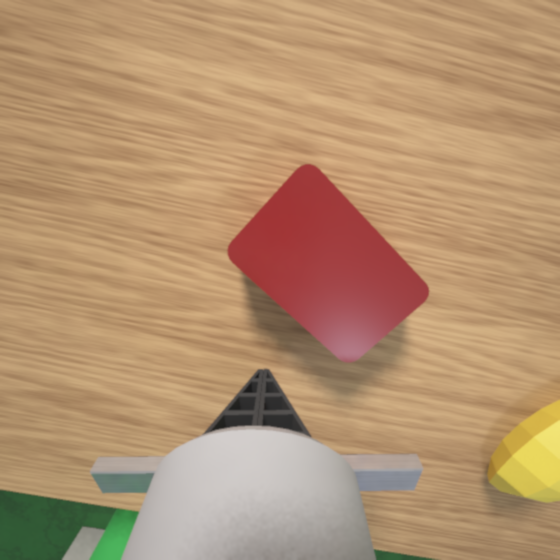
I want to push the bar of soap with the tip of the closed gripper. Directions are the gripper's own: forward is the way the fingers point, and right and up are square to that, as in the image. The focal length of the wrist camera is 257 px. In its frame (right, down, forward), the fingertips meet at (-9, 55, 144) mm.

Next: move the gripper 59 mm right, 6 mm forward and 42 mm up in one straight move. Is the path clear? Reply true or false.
false
